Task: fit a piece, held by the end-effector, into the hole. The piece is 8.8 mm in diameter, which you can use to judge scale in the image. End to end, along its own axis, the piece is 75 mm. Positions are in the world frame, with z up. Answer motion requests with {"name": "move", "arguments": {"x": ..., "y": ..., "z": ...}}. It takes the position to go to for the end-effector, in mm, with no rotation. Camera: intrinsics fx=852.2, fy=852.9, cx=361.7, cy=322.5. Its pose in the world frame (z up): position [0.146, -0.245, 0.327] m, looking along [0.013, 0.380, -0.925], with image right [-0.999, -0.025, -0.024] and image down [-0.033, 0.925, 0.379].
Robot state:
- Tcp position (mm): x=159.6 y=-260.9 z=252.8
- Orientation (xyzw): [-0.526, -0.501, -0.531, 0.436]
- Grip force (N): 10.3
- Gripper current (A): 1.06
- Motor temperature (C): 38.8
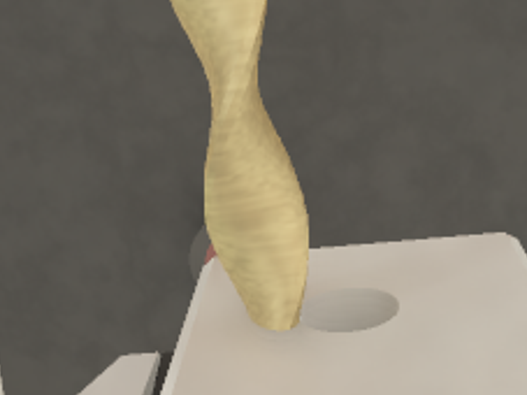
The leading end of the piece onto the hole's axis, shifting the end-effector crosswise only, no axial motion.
{"name": "move", "arguments": {"x": 152.9, "y": -261.7, "z": 250.9}}
